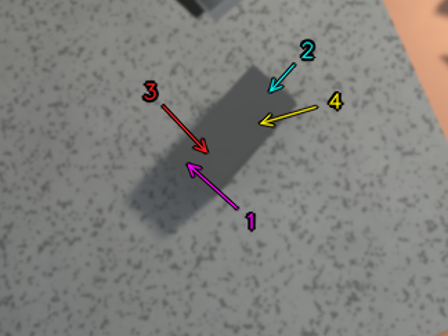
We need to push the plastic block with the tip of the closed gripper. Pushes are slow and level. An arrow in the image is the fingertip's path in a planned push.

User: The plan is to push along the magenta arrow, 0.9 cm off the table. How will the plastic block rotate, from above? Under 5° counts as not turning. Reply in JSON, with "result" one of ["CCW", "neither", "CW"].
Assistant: {"result": "CW"}
